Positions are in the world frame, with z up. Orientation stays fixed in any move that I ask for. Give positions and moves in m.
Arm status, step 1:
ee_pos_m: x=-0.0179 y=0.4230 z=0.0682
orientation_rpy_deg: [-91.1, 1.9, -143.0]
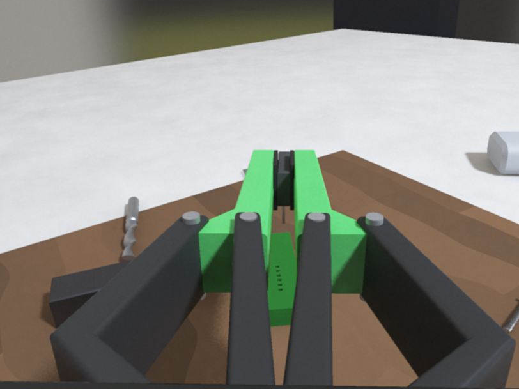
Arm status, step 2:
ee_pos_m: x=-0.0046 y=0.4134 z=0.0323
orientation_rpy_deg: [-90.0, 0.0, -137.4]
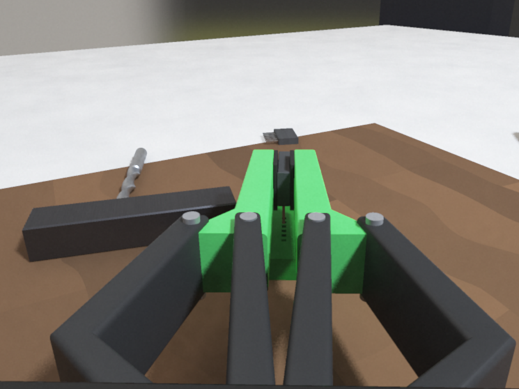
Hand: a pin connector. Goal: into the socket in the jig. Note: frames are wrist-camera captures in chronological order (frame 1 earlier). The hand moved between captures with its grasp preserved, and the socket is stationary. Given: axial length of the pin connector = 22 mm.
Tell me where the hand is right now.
x=-0.0046 y=0.4134 z=0.0323
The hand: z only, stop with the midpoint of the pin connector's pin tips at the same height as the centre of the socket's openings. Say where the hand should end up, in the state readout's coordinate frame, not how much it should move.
x=-0.0046 y=0.4134 z=0.0250
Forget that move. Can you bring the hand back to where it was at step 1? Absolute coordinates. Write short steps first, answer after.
Now at x=-0.0046 y=0.4134 z=0.0323
Move by x=-0.0133 y=0.0096 z=0.0359
x: -0.0046 - 0.0133 = -0.0179
y: 0.4134 + 0.0096 = 0.4230
z: 0.0323 + 0.0359 = 0.0682
=> x=-0.0179 y=0.4230 z=0.0682
